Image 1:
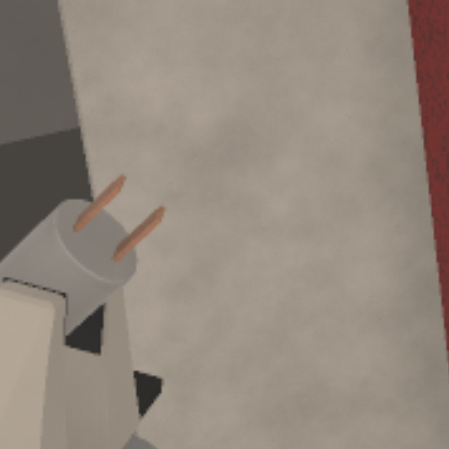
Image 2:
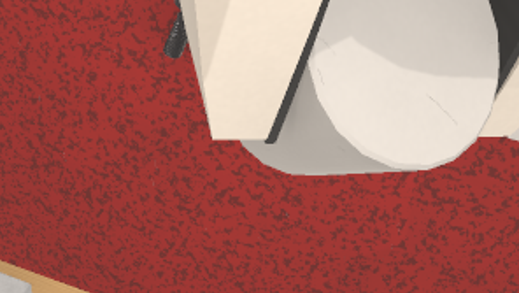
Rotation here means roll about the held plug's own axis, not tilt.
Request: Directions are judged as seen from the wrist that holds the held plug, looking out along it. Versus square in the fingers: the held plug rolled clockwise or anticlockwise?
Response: clockwise
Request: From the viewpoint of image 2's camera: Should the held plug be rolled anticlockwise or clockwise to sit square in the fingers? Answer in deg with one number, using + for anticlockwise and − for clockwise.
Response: 13
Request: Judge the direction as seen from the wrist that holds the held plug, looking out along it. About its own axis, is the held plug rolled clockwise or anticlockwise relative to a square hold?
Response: clockwise
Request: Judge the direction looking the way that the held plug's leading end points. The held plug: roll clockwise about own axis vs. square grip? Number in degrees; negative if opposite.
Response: 13
